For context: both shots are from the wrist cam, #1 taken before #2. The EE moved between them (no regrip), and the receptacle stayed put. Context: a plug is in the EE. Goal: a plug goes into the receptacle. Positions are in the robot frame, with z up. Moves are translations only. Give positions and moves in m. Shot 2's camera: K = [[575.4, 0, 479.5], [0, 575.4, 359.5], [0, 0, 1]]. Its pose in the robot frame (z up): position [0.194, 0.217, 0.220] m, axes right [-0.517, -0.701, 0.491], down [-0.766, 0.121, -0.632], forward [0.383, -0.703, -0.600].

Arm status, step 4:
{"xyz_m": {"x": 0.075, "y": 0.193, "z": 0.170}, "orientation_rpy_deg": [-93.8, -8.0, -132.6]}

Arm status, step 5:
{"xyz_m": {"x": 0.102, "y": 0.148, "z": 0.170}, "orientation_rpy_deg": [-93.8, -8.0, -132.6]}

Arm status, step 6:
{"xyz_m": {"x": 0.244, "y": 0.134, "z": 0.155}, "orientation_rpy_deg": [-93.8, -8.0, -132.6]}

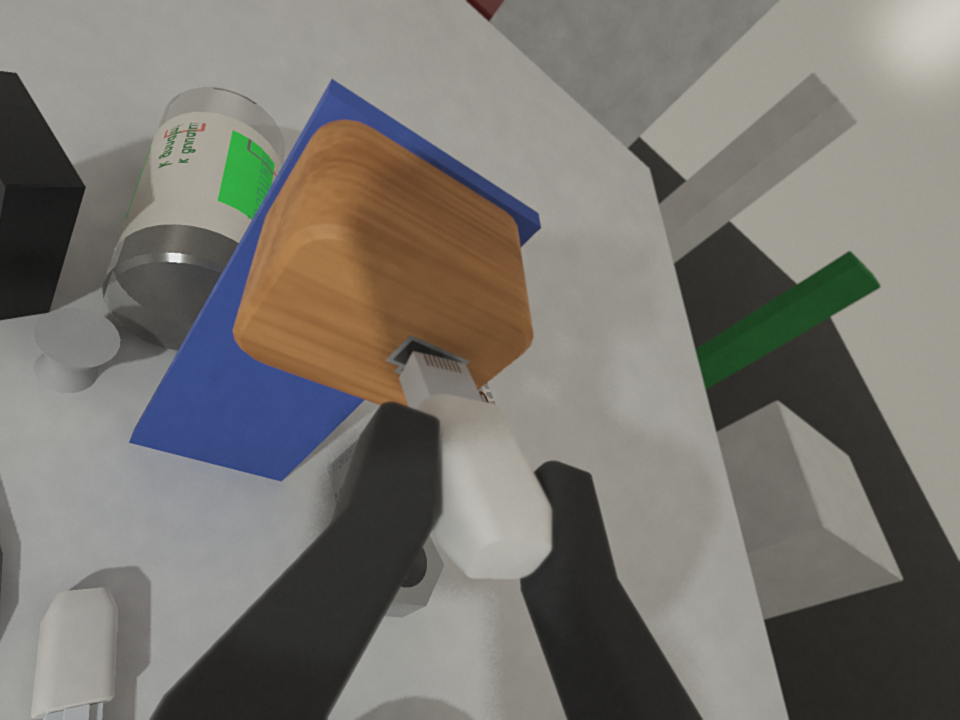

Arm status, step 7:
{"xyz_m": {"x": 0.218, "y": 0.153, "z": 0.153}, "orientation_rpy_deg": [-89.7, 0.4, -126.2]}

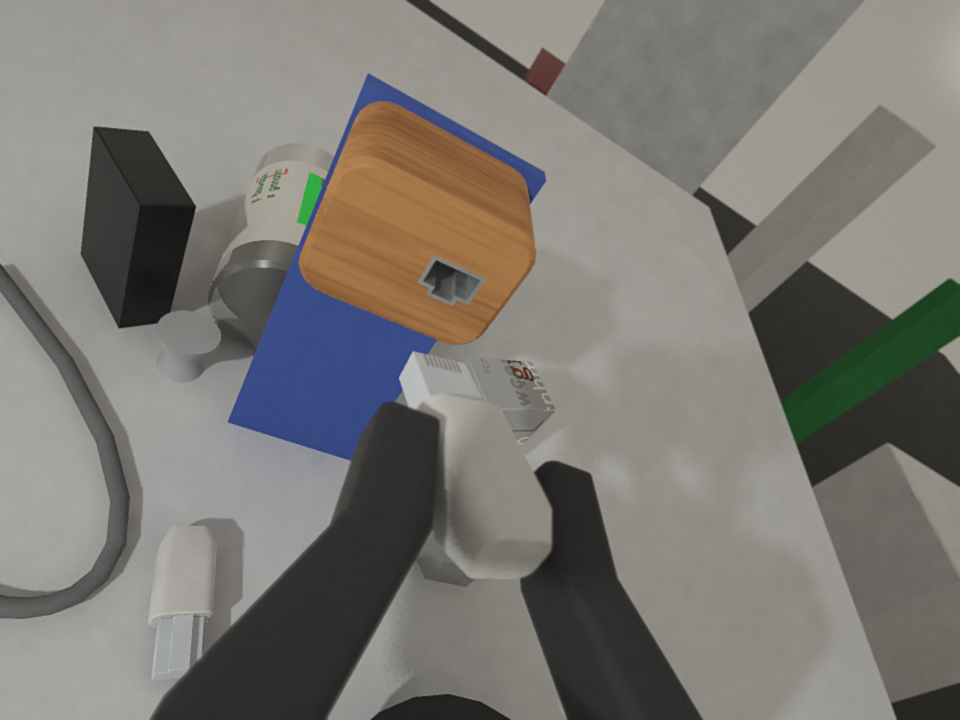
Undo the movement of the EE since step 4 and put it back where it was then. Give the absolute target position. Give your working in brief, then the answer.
Now at {"x": 0.218, "y": 0.153, "z": 0.153}
Move by {"x": -0.143, "y": 0.040, "z": 0.017}
x: 0.218 - 0.143 = 0.075
y: 0.153 + 0.040 = 0.193
z: 0.153 + 0.017 = 0.170
Answer: {"x": 0.075, "y": 0.193, "z": 0.170}
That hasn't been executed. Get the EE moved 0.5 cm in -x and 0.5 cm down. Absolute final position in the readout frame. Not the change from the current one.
{"x": 0.213, "y": 0.153, "z": 0.148}
